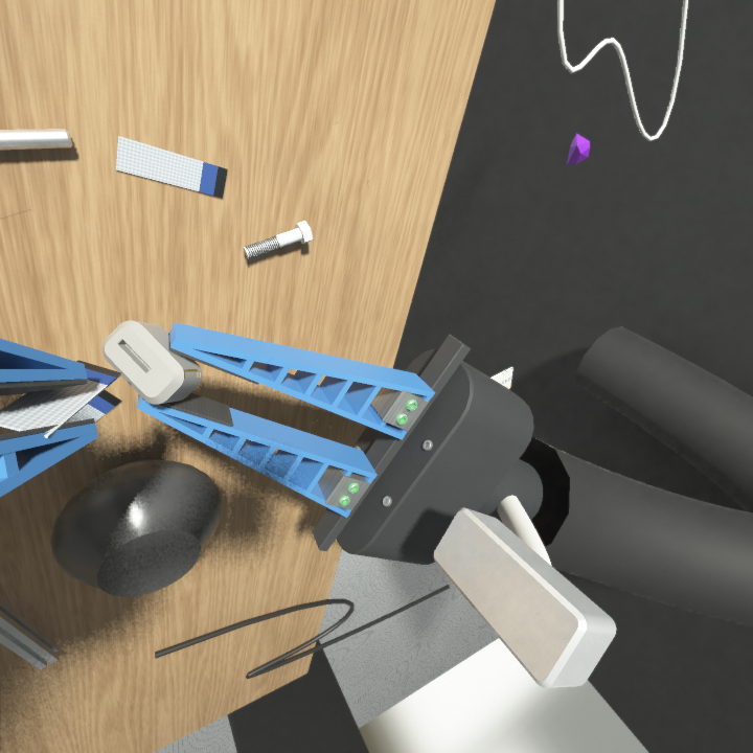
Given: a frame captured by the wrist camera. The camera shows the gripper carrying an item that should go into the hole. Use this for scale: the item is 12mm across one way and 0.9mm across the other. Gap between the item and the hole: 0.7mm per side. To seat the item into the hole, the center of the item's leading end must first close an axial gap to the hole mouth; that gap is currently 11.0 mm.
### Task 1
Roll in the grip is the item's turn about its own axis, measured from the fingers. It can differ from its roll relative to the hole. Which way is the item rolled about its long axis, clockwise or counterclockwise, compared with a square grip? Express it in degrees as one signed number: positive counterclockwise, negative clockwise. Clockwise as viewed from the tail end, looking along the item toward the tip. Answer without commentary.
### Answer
-30

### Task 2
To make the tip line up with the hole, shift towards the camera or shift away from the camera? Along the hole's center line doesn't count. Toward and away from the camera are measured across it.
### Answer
Towards

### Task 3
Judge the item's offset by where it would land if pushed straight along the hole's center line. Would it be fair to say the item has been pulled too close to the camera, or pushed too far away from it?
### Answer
pushed

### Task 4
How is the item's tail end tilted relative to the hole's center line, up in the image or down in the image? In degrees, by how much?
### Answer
Down, 19°

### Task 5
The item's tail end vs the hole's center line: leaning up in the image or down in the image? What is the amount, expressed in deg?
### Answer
Down, 19°

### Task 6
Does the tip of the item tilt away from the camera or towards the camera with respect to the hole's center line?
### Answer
Away

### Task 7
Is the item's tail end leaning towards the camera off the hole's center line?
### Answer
Yes

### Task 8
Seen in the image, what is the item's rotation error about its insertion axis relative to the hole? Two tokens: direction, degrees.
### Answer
anticlockwise 24
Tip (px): (100, 367)
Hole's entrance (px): (133, 356)
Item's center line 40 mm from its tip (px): (16, 429)
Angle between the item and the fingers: 22°
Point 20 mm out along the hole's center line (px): (90, 354)
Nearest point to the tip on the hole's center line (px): (111, 355)
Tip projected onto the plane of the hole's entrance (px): (123, 367)
